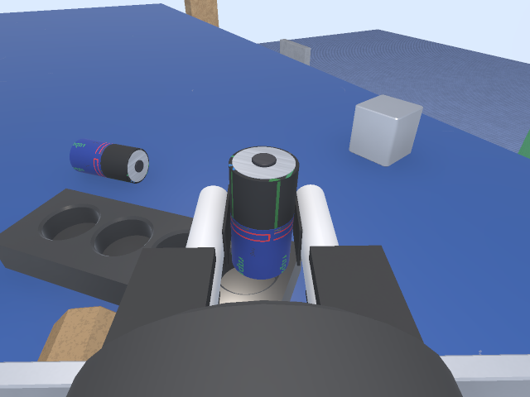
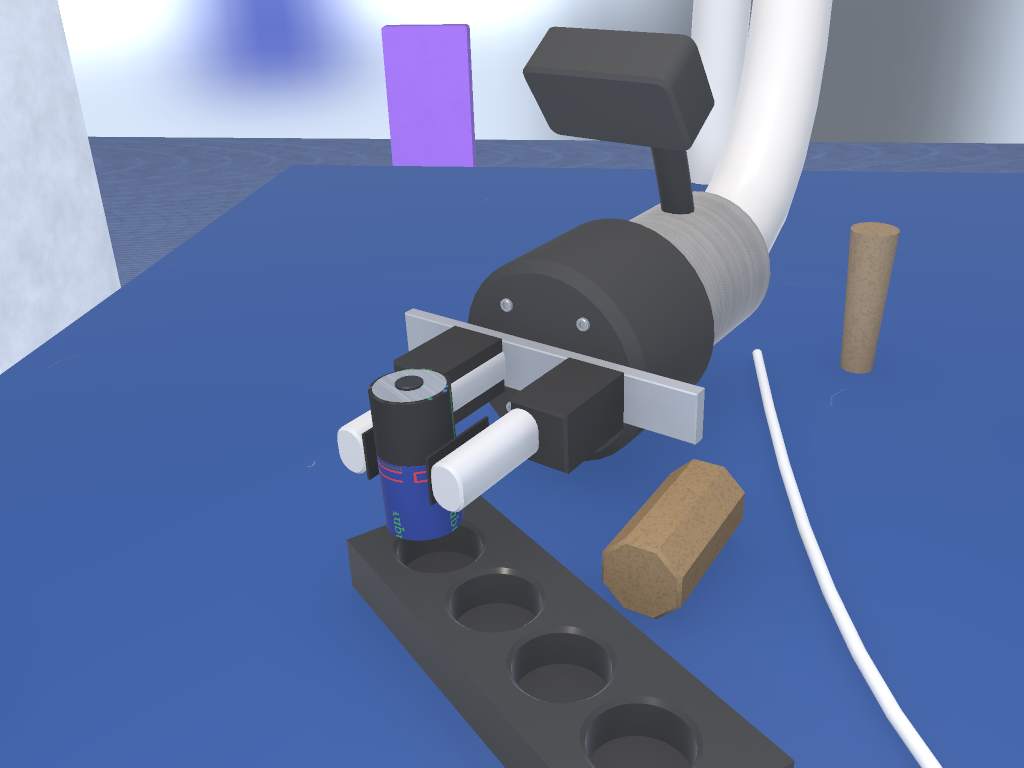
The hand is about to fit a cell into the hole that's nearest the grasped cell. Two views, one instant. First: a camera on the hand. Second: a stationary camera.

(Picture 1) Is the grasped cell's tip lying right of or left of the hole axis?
Right
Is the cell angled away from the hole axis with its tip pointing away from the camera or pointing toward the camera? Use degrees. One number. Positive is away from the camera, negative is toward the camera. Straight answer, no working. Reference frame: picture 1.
0.0
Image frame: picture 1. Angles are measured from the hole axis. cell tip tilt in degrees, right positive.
-2.1
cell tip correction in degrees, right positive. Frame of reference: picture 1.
2.1
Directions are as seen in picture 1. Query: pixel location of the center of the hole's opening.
(246, 267)
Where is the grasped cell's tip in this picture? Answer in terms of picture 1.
(260, 257)
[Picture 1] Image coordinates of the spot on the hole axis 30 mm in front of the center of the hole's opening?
(244, 217)
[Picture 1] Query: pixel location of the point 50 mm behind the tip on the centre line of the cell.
(264, 161)
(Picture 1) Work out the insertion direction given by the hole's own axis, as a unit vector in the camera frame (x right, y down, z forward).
[0.00, 0.81, 0.59]
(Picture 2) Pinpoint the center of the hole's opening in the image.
(439, 544)
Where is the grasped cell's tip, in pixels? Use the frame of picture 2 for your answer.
(425, 519)
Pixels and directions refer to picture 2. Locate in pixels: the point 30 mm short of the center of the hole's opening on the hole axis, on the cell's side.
(433, 467)
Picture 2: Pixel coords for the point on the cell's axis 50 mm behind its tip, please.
(409, 385)
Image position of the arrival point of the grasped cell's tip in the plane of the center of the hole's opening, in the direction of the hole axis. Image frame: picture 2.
(426, 536)
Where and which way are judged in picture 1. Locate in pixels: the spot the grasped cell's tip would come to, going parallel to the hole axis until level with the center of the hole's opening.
(260, 268)
